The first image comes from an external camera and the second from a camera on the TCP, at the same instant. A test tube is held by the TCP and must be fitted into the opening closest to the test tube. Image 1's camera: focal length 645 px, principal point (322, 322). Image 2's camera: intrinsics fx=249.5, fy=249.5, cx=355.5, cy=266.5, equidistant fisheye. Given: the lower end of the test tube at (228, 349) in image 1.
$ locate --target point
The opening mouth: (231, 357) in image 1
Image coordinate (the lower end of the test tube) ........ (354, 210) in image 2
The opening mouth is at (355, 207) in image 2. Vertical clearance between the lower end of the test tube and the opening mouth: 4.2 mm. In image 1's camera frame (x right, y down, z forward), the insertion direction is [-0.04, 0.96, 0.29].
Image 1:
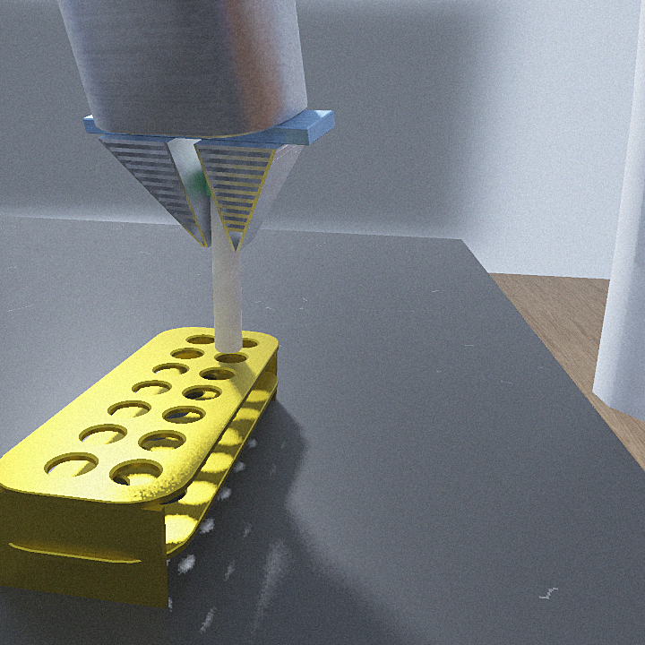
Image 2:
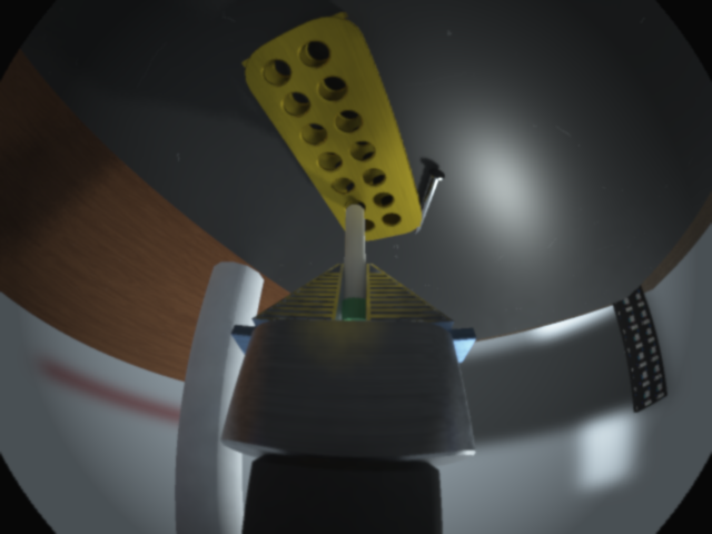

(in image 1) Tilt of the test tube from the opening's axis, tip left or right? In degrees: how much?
right, 1 degree
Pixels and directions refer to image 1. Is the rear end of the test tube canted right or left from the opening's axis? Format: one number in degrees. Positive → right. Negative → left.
-1
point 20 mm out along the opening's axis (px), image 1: (231, 312)
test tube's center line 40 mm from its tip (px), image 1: (226, 257)
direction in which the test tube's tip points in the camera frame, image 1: [-0.02, 0.96, 0.28]
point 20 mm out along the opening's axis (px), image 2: (354, 230)
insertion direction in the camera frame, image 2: [0.02, -0.85, 0.53]
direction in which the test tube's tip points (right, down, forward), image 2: [0.00, -0.85, 0.53]
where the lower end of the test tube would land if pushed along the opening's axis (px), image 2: (355, 205)
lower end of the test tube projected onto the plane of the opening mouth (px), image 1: (228, 358)
